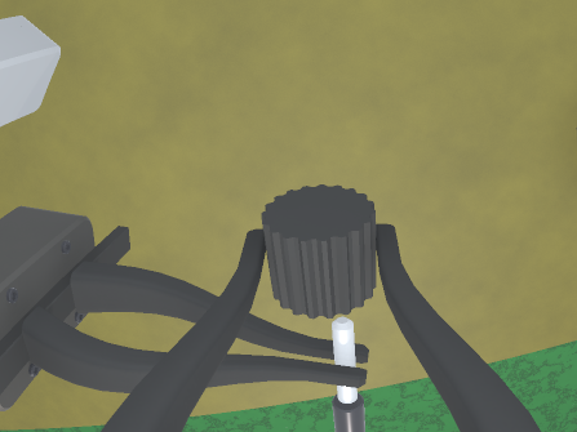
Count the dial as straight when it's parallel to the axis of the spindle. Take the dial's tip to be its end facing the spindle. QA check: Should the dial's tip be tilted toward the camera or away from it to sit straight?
The tip should be tilted 6° toward the camera.
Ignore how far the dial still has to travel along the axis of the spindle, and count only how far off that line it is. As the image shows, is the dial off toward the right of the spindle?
No
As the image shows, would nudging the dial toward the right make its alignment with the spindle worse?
No
